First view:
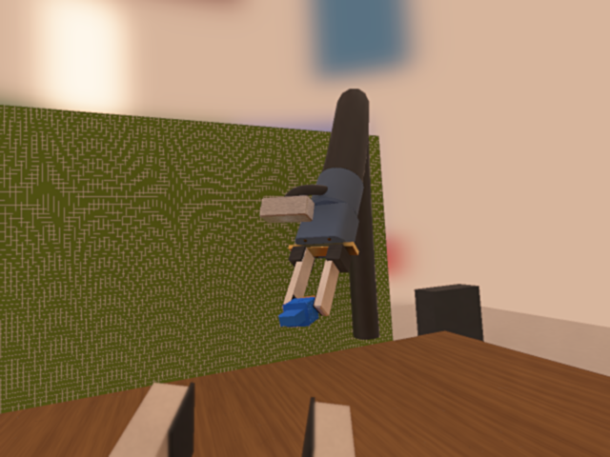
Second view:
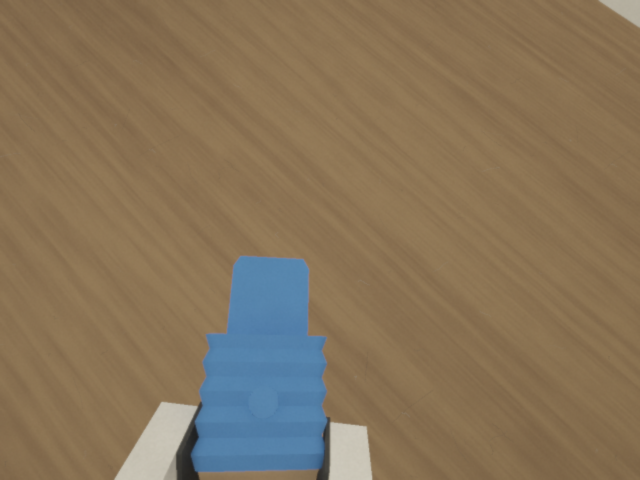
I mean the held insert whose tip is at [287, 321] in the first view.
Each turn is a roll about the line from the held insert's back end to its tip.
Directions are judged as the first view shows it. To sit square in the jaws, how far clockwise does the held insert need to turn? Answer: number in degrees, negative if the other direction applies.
5.2
